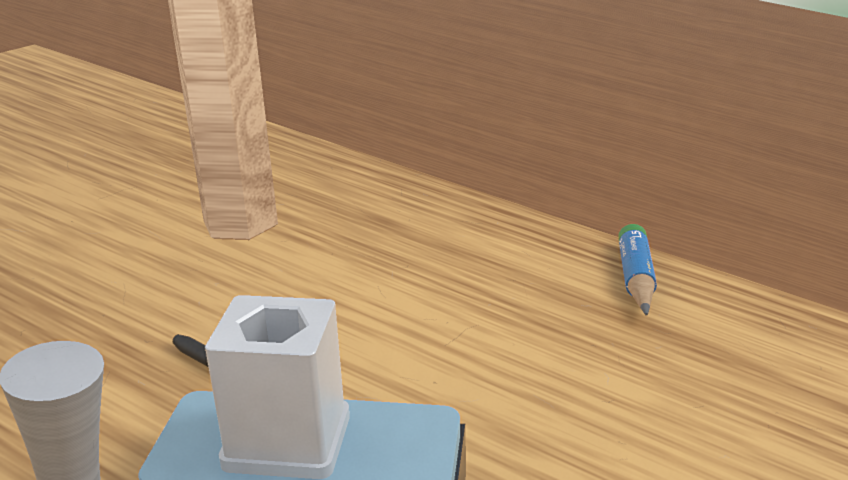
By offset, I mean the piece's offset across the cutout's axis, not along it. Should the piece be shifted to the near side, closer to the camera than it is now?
No

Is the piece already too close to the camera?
Yes

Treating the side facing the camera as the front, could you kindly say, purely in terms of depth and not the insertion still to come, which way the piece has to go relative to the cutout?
Toward the back

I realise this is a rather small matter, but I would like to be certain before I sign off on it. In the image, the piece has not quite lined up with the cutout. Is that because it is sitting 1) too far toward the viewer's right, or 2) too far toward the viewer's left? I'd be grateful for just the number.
2

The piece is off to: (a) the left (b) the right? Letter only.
a
